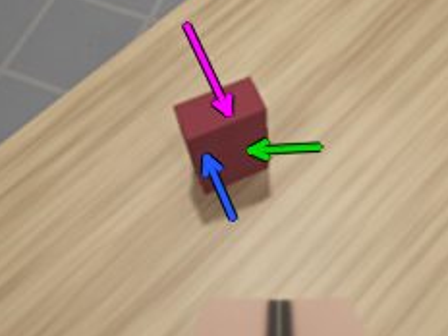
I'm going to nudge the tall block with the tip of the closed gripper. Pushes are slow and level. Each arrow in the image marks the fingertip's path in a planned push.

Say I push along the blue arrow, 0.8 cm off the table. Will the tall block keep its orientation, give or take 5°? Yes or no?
No
